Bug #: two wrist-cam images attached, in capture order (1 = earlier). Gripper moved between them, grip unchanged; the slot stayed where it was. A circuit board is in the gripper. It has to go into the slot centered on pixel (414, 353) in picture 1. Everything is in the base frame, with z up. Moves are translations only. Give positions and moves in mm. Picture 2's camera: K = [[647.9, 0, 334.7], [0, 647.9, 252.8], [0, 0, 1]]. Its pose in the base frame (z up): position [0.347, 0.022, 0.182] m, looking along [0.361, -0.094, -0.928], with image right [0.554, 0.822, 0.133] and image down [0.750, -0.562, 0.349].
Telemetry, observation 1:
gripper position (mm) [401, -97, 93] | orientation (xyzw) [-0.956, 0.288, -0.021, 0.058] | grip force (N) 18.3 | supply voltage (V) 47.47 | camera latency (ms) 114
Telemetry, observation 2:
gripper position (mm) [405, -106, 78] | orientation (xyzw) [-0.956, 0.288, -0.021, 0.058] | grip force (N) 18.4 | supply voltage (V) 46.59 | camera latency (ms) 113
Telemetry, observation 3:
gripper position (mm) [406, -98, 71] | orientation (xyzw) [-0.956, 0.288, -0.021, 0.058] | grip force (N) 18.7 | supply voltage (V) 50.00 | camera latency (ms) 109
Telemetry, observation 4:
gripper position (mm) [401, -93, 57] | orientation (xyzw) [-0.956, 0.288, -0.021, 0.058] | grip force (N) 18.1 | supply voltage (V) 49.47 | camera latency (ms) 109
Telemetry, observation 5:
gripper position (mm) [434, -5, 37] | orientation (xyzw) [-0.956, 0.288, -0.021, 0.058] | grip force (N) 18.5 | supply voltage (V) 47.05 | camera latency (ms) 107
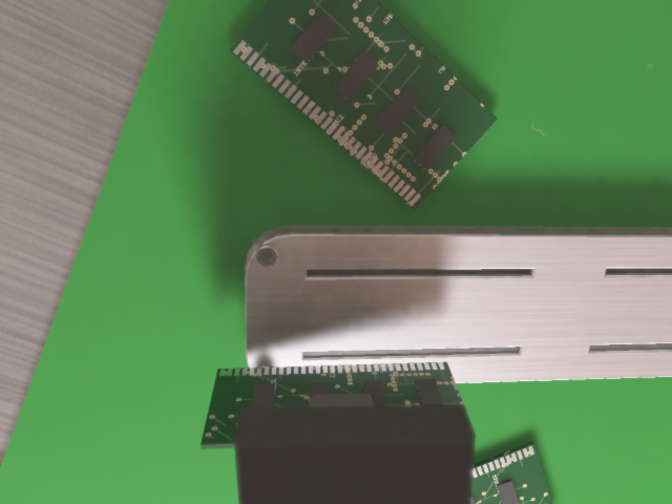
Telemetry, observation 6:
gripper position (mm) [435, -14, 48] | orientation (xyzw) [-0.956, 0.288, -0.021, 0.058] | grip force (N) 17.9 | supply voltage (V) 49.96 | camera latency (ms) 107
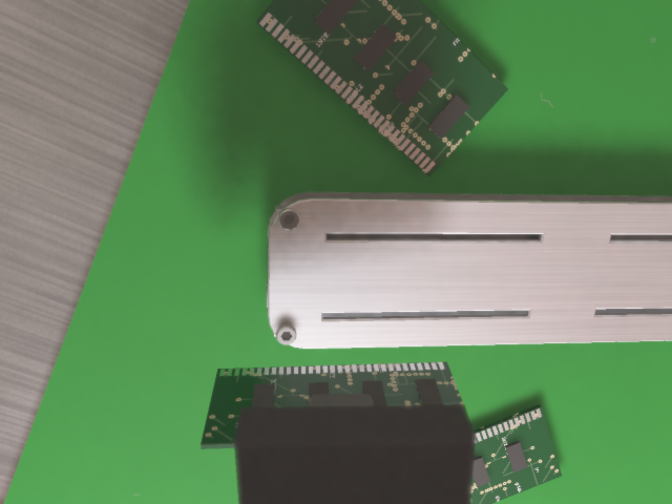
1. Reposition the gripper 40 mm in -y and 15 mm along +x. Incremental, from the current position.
[15, -40, 0]
